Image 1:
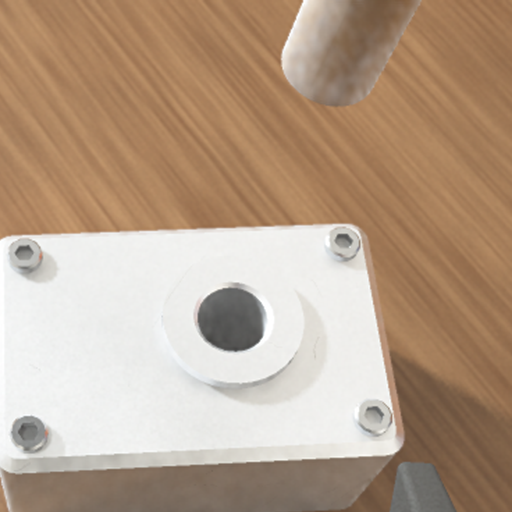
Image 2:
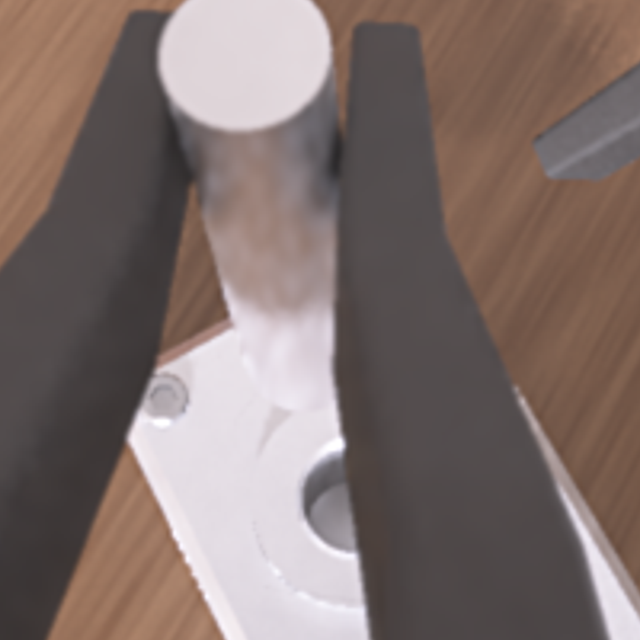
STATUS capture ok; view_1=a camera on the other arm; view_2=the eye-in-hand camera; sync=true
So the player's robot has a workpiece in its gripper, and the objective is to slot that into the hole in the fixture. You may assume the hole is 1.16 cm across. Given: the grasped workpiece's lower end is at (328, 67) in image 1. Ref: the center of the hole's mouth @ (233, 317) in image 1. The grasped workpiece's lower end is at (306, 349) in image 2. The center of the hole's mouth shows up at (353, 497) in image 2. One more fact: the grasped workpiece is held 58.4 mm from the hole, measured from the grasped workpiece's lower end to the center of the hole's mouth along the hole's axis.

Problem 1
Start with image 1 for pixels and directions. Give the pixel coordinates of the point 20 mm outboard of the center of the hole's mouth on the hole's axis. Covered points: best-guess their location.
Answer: (251, 256)
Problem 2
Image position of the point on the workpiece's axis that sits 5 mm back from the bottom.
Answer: (343, 36)
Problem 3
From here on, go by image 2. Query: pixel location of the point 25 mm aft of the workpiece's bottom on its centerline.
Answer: (282, 233)
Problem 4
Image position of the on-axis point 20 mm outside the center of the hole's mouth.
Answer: (353, 460)
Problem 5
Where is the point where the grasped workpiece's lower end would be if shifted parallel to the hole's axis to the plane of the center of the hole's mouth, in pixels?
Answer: (318, 482)
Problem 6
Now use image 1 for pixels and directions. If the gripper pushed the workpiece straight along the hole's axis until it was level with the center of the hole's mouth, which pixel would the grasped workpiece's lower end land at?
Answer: (252, 301)
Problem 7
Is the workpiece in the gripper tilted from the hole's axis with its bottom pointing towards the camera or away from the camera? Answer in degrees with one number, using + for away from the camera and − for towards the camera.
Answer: -2
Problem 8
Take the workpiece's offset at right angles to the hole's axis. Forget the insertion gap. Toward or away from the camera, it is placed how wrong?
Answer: Too far away from the camera
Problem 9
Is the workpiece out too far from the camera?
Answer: Yes
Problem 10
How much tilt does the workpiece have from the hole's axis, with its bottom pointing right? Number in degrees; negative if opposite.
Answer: -6
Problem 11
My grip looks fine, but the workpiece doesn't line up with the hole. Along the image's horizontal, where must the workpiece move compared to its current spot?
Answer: To the left of it.
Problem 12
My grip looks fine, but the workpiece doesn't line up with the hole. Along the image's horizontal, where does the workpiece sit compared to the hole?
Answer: To the right of it.
